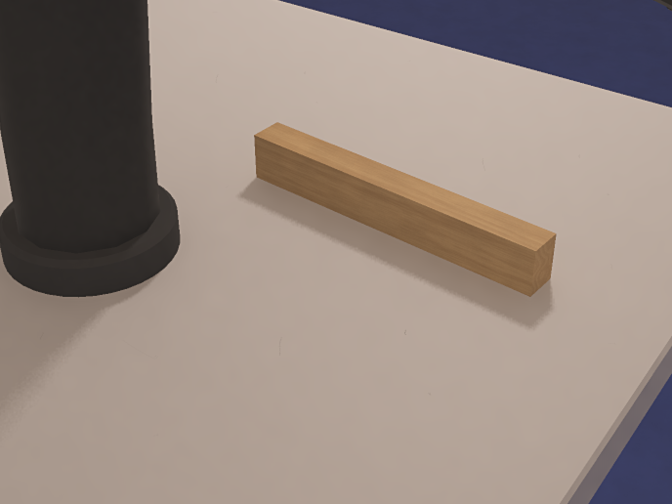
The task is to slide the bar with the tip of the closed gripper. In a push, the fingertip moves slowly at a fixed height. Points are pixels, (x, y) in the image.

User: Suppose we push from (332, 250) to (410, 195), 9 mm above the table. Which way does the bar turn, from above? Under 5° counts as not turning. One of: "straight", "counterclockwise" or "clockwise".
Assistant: clockwise
